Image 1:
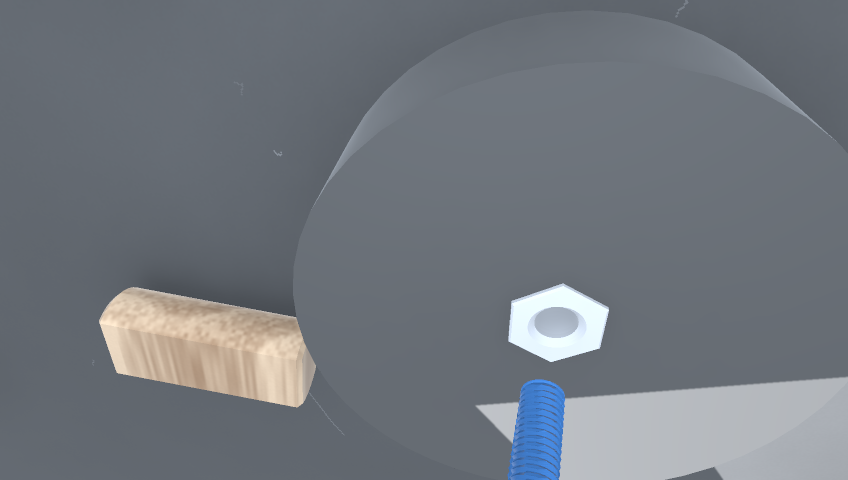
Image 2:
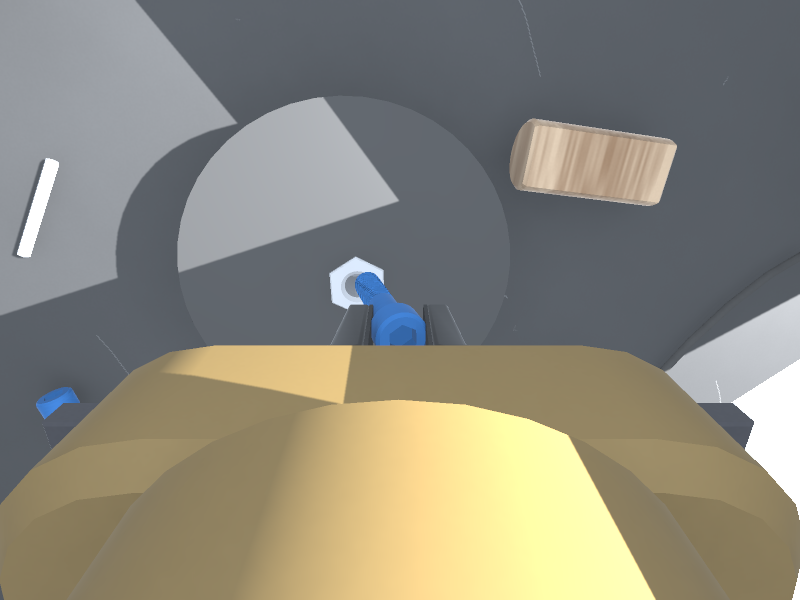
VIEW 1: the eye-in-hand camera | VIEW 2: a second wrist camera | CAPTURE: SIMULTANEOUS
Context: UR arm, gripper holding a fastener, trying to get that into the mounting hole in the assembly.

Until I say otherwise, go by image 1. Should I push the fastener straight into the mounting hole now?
No. Swing the fastener's rear end 8° right, pivoting on its tip. Move the fastener 3.4 mm right and 4.5 mm to the near side. Then guide it straight in.
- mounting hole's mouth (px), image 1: (556, 327)
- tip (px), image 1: (542, 392)
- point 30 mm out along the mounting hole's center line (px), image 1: (571, 476)
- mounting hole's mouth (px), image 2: (357, 286)
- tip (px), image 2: (367, 283)
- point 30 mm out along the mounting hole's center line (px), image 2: (362, 323)
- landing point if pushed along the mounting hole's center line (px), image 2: (364, 272)
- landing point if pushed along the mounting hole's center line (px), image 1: (539, 344)
